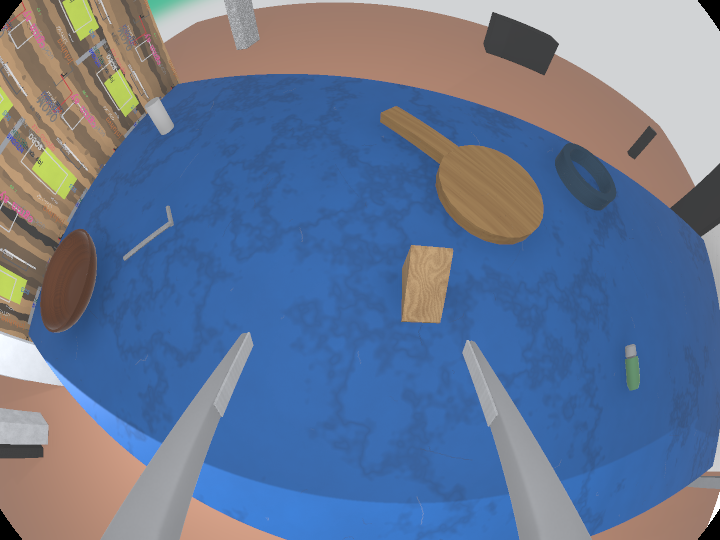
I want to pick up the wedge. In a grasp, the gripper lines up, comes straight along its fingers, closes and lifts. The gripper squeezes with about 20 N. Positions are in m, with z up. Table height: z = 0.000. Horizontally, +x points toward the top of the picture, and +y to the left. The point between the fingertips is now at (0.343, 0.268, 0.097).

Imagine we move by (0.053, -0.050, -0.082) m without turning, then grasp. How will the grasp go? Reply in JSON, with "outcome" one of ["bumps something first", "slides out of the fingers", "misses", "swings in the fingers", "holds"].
{"outcome": "holds"}

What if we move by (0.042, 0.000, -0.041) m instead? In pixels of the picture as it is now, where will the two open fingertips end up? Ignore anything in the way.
(286, 274) and (429, 279)

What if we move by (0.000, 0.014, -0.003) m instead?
(224, 337) and (428, 349)

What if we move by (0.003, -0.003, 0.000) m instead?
(259, 331) and (470, 337)

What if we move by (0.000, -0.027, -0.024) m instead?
(327, 348) and (495, 347)

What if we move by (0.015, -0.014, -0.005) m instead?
(291, 306) and (486, 311)

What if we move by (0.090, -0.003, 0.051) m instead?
(264, 74) and (471, 82)

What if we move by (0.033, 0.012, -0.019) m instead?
(250, 275) and (417, 282)

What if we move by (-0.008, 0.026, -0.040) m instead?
(234, 361) and (387, 373)
